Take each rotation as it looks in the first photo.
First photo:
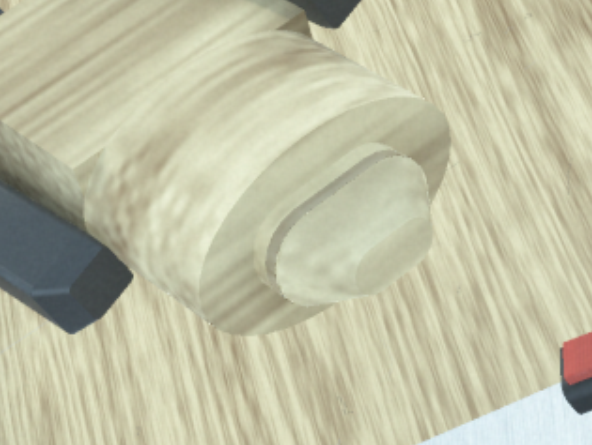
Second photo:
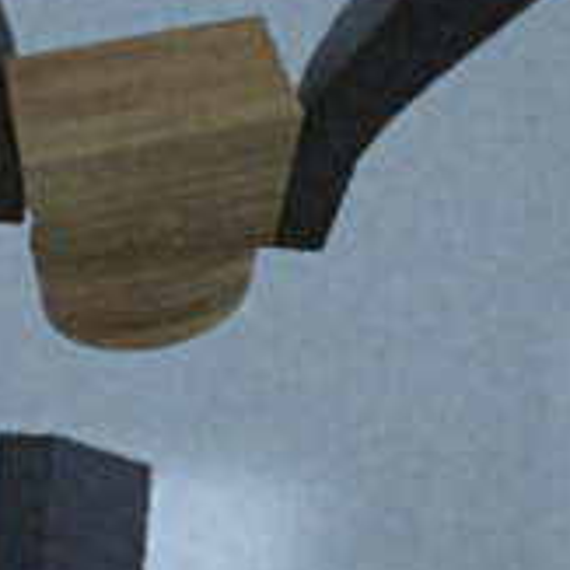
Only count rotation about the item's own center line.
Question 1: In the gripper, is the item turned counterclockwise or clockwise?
clockwise
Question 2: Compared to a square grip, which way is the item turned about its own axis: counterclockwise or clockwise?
clockwise
